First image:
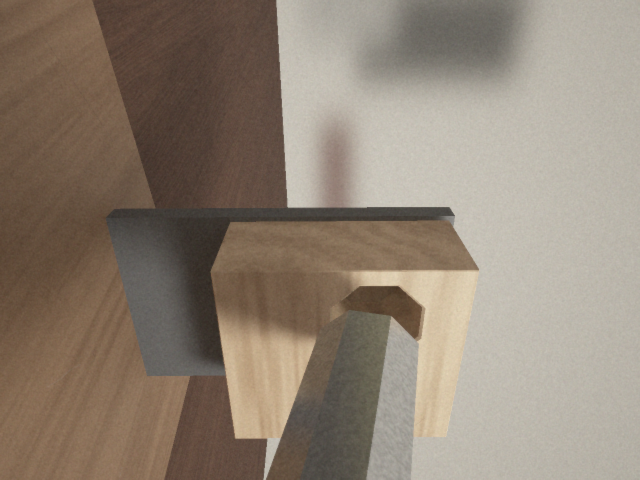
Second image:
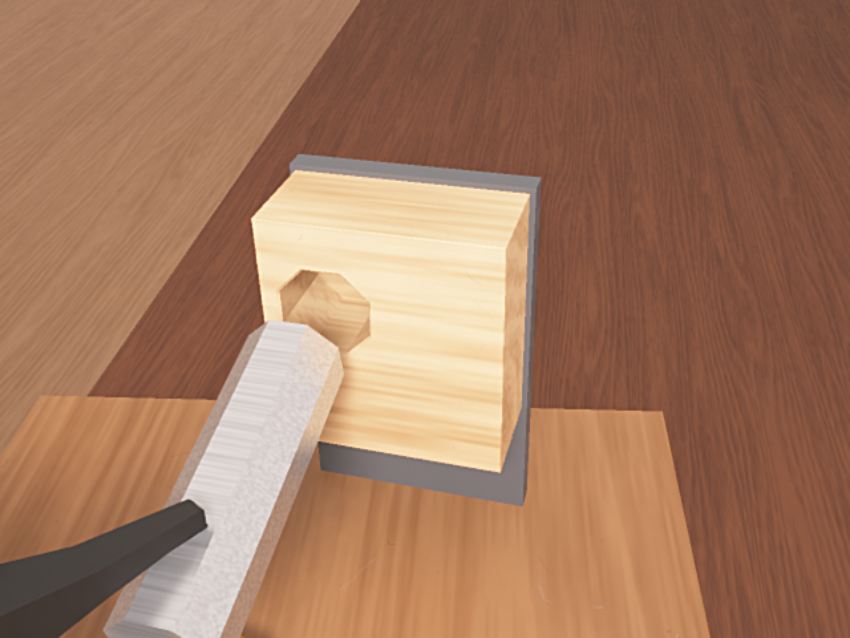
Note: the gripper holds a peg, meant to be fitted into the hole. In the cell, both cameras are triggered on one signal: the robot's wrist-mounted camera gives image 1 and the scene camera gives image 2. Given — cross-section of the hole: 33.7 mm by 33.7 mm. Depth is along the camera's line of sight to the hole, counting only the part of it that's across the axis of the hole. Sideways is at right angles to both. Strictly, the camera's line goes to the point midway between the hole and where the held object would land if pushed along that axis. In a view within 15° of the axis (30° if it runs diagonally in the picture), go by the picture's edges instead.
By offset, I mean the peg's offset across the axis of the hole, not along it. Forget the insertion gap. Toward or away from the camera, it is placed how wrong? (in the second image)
Too far away from the camera
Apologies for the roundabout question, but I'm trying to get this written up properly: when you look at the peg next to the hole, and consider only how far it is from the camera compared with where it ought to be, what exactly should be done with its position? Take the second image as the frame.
Move it closer to the camera
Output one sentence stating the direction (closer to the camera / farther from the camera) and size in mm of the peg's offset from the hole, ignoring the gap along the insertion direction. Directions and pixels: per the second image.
The peg is 6.6 mm farther from the camera.
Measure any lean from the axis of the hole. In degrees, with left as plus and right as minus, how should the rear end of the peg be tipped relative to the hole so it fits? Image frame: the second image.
+8.0°
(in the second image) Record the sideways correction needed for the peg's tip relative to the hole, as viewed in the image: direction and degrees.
Right, 8.0°
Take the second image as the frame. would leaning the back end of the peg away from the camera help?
no
